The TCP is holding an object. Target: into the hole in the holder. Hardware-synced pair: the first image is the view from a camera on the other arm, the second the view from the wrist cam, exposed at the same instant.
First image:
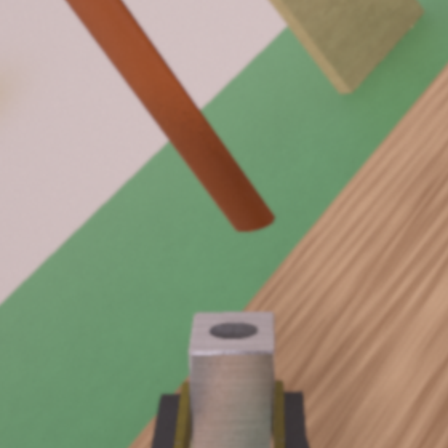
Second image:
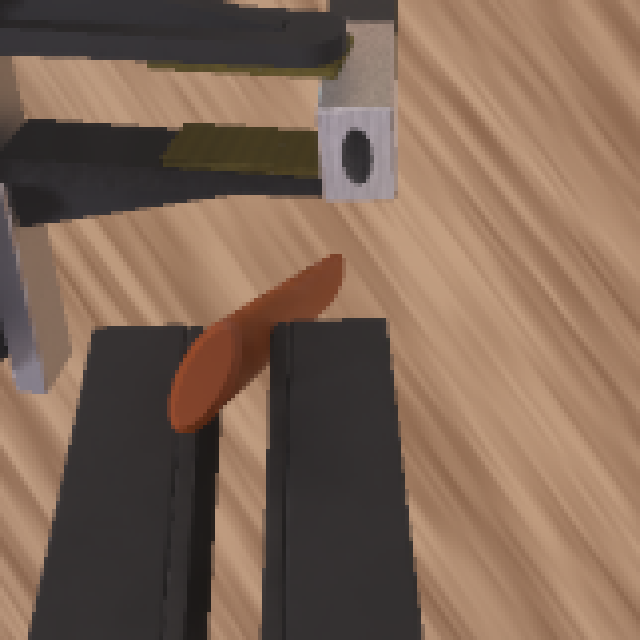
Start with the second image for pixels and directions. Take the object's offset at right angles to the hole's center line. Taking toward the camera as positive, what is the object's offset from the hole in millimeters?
-3.9 mm
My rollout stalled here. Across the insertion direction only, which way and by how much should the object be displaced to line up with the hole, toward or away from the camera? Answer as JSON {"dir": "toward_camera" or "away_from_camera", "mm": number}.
{"dir": "toward_camera", "mm": 3.9}
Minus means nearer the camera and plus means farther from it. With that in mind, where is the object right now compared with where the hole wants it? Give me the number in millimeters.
+3.9 mm
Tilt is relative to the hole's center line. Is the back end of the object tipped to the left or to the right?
left
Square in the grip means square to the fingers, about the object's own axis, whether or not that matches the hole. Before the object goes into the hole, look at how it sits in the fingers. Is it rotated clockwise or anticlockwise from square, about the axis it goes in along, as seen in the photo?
It's rotated clockwise from square.
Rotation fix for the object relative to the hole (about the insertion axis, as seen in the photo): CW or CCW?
CCW
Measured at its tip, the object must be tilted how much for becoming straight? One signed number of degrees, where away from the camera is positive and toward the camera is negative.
-32°
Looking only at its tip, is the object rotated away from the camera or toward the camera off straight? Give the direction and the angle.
Away from the camera, 32°
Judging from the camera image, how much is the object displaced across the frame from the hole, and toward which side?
2.8 mm toward the left
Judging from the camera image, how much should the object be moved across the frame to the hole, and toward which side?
2.8 mm toward the right
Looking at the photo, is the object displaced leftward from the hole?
Yes
